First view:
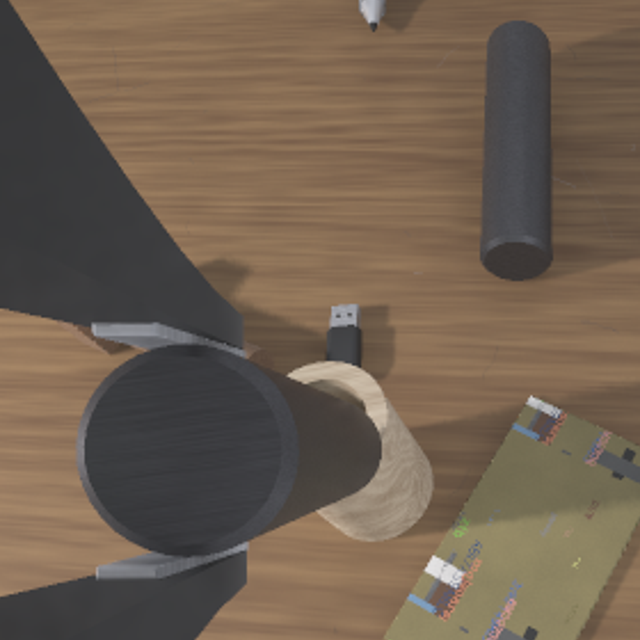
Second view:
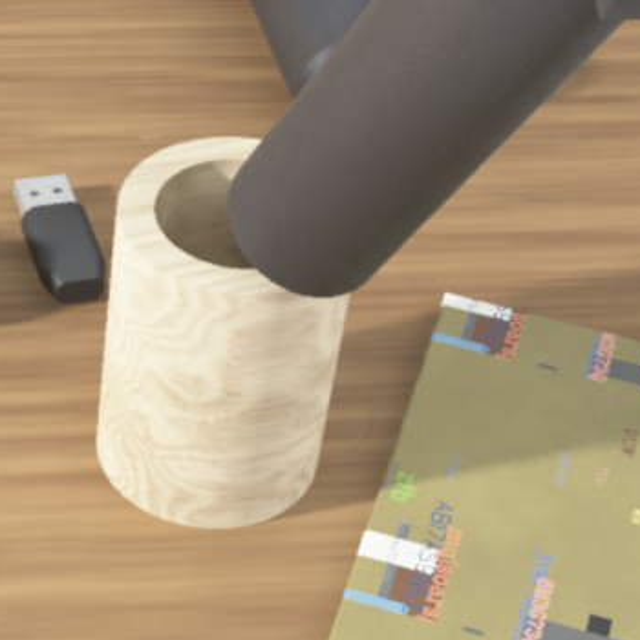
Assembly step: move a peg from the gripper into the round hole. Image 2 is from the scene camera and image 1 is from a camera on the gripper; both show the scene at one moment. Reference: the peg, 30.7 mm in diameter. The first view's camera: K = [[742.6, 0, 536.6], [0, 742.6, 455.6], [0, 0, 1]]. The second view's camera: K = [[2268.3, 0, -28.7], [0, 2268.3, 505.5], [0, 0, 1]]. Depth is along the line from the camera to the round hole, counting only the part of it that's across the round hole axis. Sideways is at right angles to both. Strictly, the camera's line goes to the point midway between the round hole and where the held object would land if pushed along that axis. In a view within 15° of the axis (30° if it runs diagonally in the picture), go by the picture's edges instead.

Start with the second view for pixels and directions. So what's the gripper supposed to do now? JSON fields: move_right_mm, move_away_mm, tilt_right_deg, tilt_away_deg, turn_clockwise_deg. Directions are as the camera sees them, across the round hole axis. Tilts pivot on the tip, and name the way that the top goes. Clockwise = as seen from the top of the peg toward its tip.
{"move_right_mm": -11.6, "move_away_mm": 8.7, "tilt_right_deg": -19, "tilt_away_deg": 18, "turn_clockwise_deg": 0}
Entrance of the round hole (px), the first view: (319, 422)
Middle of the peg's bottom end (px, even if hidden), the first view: (332, 449)
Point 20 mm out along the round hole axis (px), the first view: (293, 395)
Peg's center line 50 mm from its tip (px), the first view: (298, 449)
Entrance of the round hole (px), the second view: (239, 213)
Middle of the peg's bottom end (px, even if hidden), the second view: (301, 226)
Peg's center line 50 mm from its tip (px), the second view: (430, 81)
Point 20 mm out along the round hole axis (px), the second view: (251, 126)
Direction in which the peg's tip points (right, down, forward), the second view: [-0.29, 0.36, 0.89]
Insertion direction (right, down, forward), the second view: [-0.02, 0.68, 0.73]
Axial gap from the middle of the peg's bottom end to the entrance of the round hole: 6.0 mm
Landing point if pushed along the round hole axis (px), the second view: (297, 251)
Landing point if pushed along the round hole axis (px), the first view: (339, 456)
